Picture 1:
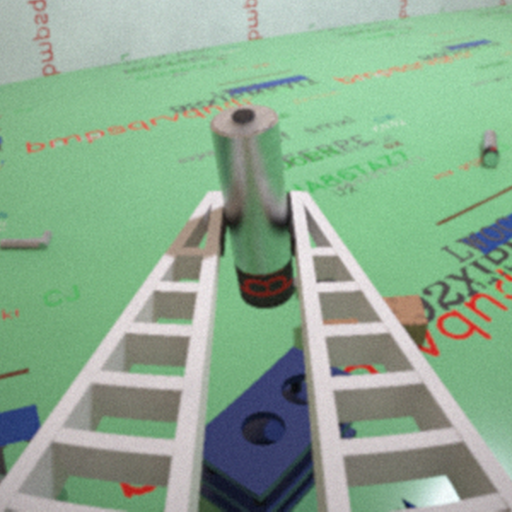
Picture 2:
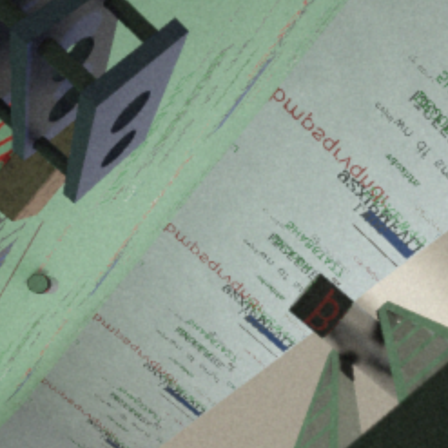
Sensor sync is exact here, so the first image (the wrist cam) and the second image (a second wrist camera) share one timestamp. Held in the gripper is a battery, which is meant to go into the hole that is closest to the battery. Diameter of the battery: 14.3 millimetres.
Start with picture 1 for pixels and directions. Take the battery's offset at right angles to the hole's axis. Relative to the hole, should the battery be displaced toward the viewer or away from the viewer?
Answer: Away from the viewer
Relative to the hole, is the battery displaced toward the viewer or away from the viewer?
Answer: Toward the viewer
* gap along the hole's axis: 67 mm
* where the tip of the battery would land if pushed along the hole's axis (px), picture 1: (274, 433)
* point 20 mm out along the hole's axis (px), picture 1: (260, 393)
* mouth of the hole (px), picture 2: (130, 112)
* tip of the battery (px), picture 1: (267, 290)
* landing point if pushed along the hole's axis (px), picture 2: (119, 122)
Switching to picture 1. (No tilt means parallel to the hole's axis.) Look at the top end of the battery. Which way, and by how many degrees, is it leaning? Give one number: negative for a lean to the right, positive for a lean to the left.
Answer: +4°
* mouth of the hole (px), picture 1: (263, 428)
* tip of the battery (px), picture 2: (303, 291)
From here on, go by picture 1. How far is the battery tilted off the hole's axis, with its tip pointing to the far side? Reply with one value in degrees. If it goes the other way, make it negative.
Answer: 5
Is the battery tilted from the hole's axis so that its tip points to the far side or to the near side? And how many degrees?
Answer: far side, 5°
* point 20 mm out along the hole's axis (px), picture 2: (188, 165)
